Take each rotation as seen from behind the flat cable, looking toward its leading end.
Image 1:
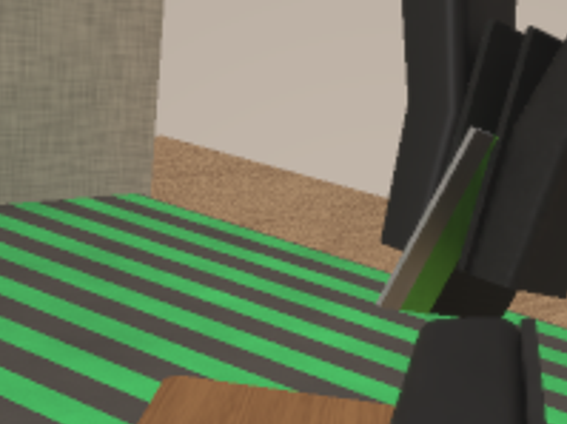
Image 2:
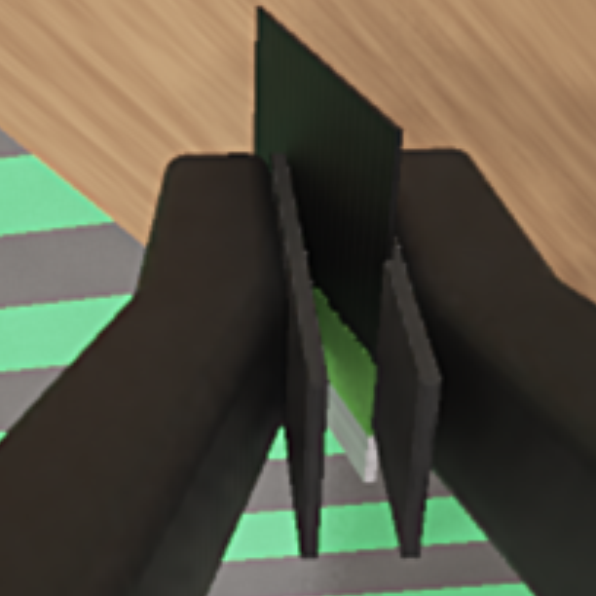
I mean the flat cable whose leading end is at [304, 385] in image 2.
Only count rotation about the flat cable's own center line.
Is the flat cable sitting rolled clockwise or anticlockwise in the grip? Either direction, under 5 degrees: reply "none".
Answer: anticlockwise
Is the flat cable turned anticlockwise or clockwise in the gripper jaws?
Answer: anticlockwise
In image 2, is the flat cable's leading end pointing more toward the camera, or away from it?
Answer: away
